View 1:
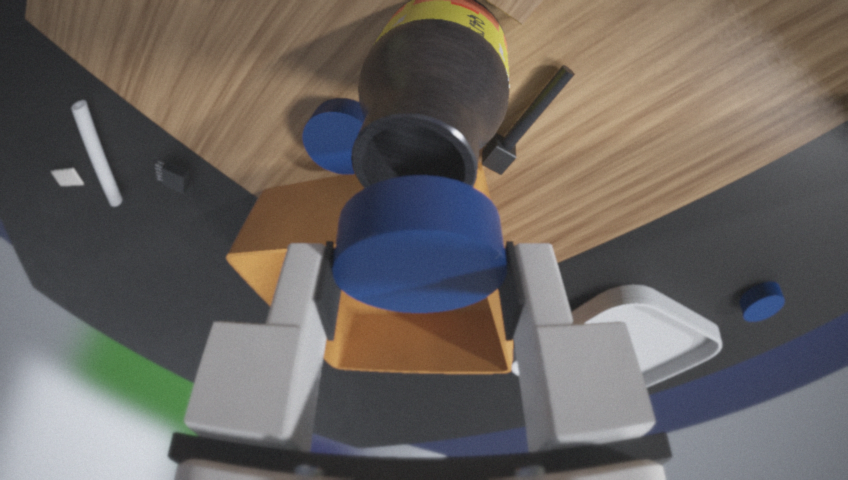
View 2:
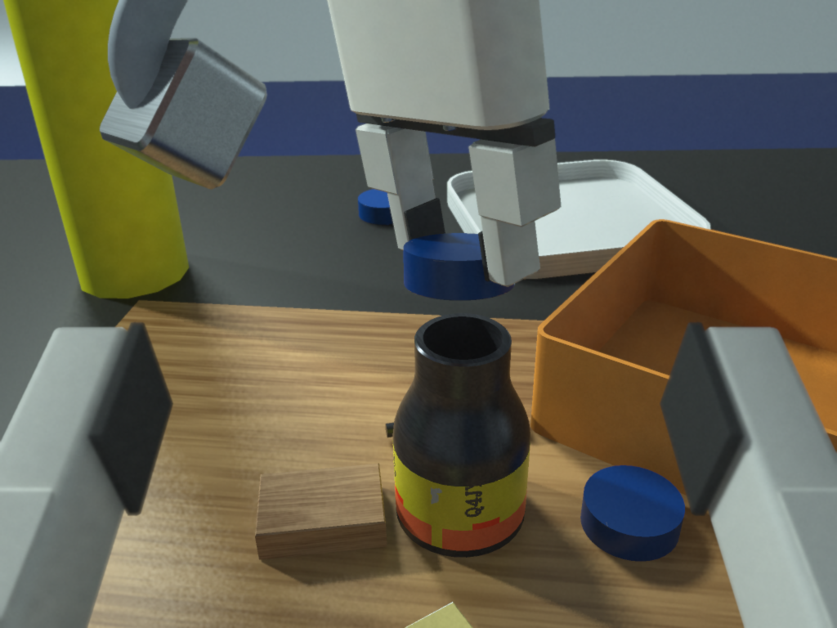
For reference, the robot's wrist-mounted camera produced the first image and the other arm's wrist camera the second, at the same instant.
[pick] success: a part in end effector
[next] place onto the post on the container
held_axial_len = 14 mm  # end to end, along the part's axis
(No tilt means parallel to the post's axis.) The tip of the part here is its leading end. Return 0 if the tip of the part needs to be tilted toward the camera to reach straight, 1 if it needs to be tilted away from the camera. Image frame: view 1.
1

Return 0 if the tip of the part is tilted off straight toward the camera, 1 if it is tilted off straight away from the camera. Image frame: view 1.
0

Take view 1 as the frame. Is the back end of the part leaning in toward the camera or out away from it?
away

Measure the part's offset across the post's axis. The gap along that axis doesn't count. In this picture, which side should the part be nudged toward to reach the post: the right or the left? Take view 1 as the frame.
It should be nudged toward the left.

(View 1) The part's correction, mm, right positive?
-5.2 mm

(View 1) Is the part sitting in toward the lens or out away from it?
out

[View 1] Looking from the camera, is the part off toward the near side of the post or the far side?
Far side

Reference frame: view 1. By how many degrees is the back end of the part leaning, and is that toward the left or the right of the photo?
10.2°, toward the right.
